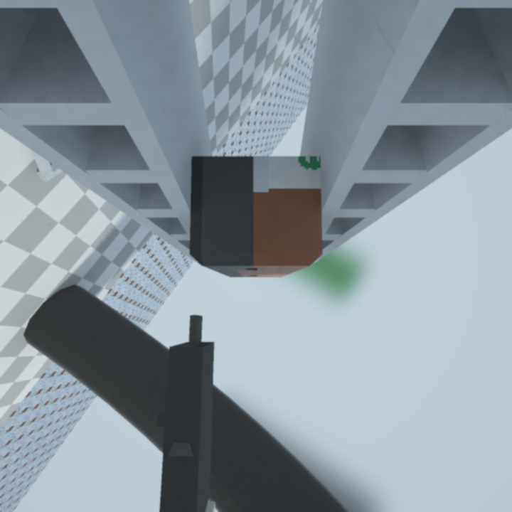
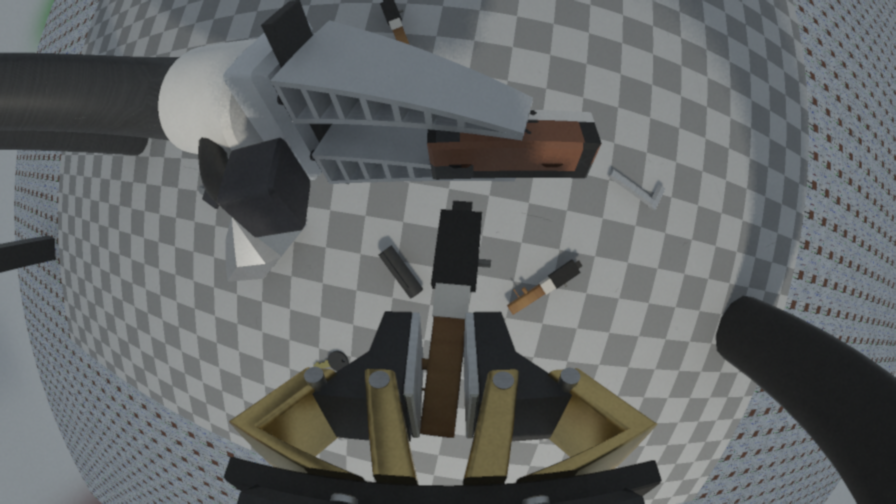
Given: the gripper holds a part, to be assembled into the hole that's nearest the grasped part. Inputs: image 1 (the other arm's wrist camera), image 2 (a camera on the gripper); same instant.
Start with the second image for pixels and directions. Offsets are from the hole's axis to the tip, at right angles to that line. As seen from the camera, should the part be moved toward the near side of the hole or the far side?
near
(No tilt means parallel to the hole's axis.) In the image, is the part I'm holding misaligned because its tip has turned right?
Yes
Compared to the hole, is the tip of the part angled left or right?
Right.
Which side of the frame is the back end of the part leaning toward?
Left
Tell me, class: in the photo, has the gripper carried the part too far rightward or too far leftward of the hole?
It has carried it too far rightward.
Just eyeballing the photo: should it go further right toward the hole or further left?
It should go further left.
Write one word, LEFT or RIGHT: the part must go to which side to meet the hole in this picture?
LEFT
